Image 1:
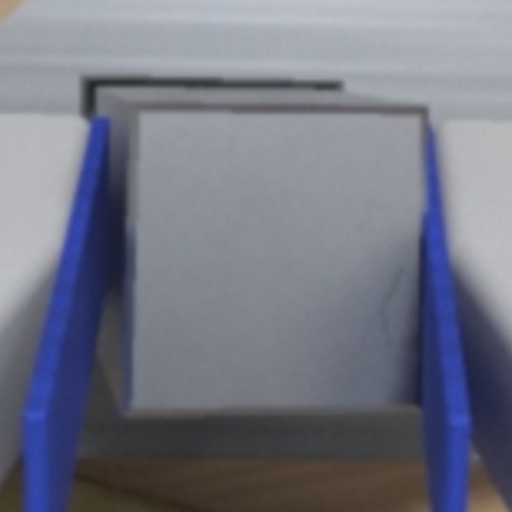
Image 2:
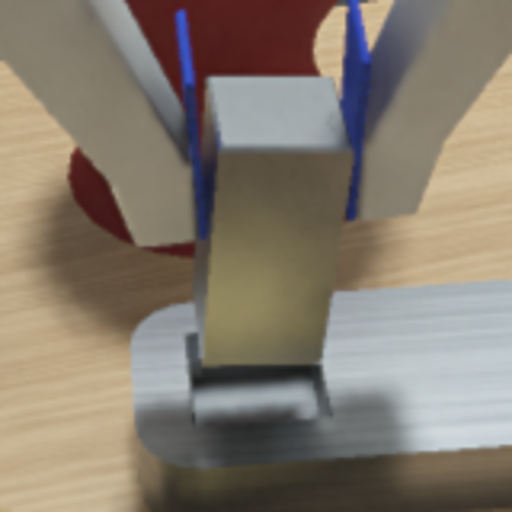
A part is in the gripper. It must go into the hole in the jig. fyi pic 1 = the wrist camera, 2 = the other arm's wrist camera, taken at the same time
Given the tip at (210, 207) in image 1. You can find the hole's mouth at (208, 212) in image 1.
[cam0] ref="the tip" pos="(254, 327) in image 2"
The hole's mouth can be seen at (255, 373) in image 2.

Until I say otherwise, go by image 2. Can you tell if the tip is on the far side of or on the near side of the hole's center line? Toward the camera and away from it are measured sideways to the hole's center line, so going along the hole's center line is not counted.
Far side
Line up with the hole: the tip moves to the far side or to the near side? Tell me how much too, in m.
Near side, 0.001 m
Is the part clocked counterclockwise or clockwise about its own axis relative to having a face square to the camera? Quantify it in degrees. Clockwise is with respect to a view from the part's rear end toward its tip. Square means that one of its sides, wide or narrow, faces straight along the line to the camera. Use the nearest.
Counterclockwise, 10.6 deg
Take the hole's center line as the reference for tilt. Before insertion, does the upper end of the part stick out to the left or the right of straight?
right
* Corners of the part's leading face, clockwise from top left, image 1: (103, 93), (321, 96), (317, 320), (96, 321)
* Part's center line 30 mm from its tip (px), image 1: (262, 246)
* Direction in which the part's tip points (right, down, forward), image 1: [-0.17, 0.12, 0.98]
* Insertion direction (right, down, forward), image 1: [-0.08, 0.13, 0.99]
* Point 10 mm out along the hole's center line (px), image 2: (255, 324)
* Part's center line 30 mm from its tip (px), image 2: (273, 159)
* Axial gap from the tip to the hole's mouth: 0.009 m
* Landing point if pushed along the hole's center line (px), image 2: (255, 369)
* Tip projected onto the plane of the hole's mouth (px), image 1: (208, 199)
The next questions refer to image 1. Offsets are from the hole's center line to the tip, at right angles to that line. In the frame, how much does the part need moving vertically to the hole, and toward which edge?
1 mm, toward the bottom edge
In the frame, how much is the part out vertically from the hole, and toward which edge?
1 mm, toward the top edge
